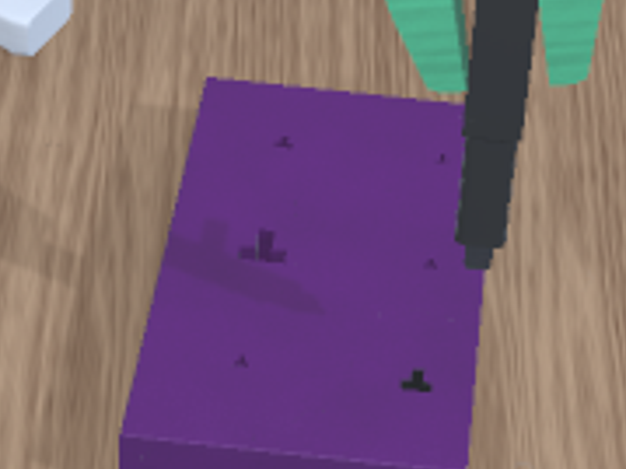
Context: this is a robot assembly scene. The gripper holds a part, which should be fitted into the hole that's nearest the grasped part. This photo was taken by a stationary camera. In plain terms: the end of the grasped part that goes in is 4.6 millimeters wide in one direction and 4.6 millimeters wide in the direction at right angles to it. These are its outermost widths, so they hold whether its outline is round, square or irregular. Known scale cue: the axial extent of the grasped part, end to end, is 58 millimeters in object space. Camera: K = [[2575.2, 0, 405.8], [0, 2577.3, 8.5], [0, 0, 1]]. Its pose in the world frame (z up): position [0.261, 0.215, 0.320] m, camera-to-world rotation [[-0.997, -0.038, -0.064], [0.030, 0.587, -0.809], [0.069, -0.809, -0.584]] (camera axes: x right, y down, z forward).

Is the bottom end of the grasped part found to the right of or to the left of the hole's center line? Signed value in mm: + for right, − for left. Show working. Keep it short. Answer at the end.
Tip at (477, 263), hole at (417, 380)
Gap along the axis ≈ 23.4 mm
Pushed straight in, it lands at (465, 366)
Its miss has a component of 47.2 px right
Scale that way ≈ 5.87 px/mm
Offset = 47.2 / 5.87 = 8.0 mm
So: 8.0
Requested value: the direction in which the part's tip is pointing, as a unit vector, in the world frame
[0.00, 0.00, -1.00]
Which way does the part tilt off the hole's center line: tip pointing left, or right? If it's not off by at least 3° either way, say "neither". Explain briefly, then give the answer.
Tip at (477, 263)
50 mm back along its center line: (504, 19)
If it were straight, that would be at (504, 19)
The difference has a component of 0.0 px left
At about 6.48 px/mm, that's 0.0 / 6.48 = 0.0 mm
Its top leans asin(0.0 / 50) = 0° that way
So: neither
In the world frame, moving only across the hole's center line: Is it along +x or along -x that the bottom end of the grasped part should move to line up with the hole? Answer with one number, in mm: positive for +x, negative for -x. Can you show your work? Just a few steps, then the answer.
Move right ≈ -8.0 mm, along [-0.99, 0.11, 0.00]
Move to the far side ≈ -4.6 mm, along [-0.11, -0.99, 0.00]
x: -8.0 × -0.99 + -4.6 × -0.11 = 8.4 mm
So: 8.4
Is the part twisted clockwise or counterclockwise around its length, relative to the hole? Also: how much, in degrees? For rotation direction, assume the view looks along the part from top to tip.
Can't tell exactly from this view: somewhere between 24° clockwise and 20° counterclockwise. A closer look or another angle would help.
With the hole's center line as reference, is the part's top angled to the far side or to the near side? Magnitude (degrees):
0°
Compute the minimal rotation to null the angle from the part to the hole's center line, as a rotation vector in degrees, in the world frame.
[0, 0, 0]
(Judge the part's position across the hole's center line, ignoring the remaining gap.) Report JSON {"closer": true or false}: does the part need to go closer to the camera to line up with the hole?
{"closer": true}
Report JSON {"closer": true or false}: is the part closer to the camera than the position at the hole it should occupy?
{"closer": false}
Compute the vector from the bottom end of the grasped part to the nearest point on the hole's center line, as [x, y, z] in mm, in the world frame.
[8.5, 3.7, 0.0]
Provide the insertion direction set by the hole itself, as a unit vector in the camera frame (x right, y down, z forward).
[-0.07, 0.81, 0.58]
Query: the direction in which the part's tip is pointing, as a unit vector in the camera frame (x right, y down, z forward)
[-0.07, 0.81, 0.58]
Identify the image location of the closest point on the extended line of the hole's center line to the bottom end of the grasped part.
(427, 276)
